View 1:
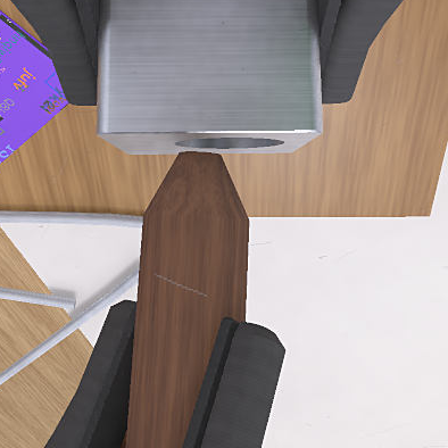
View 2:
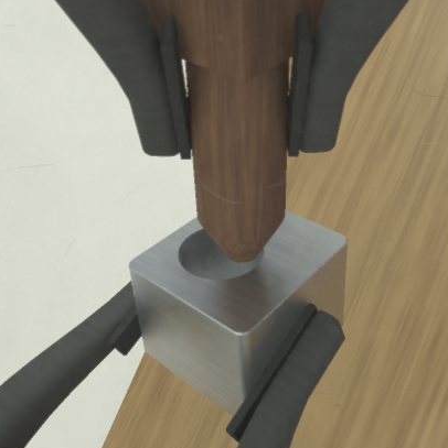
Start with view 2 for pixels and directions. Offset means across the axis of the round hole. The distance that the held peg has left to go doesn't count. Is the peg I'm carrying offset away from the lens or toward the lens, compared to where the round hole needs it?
It's offset toward the lens.
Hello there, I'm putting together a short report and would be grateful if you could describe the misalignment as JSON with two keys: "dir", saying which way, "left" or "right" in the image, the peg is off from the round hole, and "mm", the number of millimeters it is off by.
{"dir": "right", "mm": 5.0}
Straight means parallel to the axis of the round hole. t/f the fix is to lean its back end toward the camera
false
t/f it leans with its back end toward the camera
true
